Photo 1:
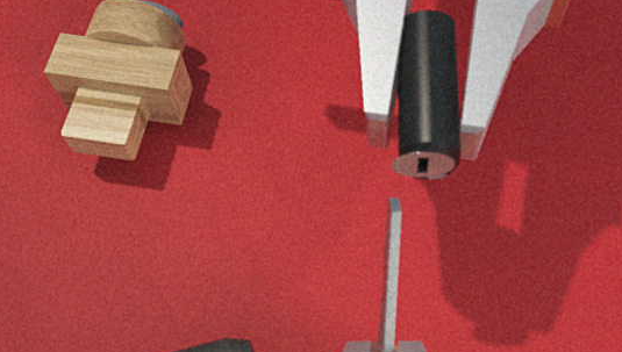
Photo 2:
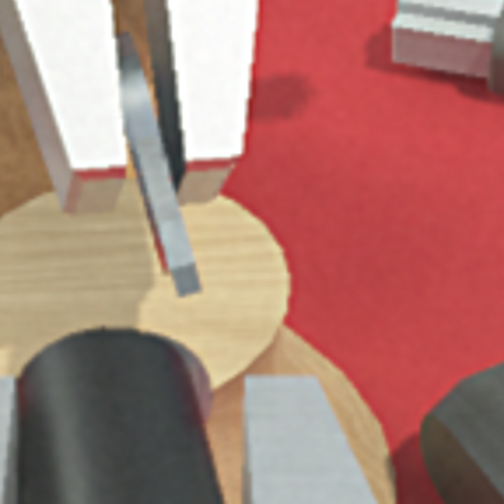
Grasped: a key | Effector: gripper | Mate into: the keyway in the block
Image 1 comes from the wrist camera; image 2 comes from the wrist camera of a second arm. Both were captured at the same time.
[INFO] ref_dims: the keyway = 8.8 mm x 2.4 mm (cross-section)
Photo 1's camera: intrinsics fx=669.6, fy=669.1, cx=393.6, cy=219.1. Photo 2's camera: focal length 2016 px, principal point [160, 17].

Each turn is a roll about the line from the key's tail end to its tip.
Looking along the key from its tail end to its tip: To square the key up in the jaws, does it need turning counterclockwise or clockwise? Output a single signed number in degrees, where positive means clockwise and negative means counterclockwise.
-11
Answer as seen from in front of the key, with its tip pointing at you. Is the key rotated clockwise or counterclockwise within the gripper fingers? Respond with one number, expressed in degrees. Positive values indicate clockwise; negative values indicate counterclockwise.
-11
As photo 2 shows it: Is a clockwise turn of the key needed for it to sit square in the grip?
Yes
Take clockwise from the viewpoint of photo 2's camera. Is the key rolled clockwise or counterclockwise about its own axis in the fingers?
Counterclockwise
